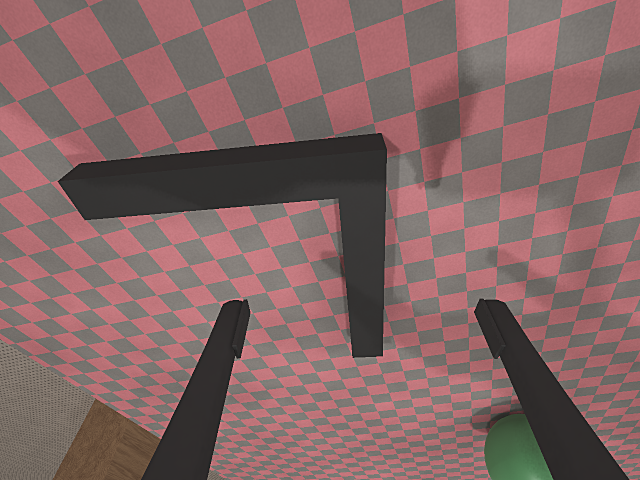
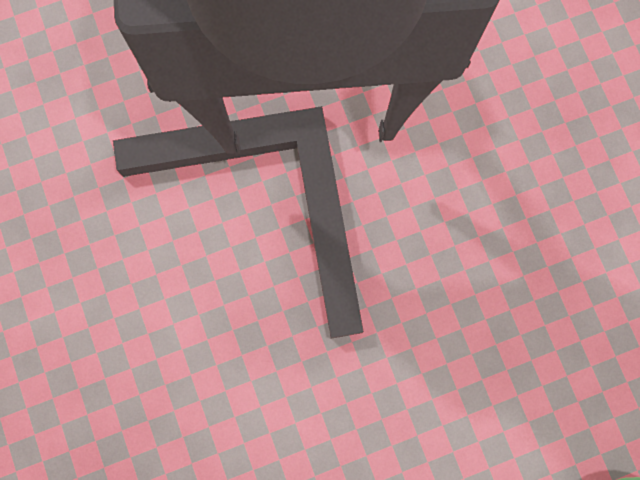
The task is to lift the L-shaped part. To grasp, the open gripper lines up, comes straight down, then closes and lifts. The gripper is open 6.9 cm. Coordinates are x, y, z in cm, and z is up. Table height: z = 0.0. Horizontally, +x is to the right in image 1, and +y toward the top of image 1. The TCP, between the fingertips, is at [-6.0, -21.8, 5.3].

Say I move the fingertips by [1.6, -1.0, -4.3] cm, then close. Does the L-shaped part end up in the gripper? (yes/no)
yes

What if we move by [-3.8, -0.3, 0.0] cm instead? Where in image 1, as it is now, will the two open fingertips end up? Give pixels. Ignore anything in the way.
[128, 310] and [348, 309]

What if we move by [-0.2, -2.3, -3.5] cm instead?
[266, 275] and [426, 274]

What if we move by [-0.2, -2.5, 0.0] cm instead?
[252, 351] and [447, 351]

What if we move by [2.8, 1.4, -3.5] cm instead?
[339, 206] and [534, 204]

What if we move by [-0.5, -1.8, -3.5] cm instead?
[258, 267] and [422, 266]

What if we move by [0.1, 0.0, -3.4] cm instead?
[267, 235] and [447, 234]

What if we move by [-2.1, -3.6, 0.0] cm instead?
[206, 365] and [389, 366]
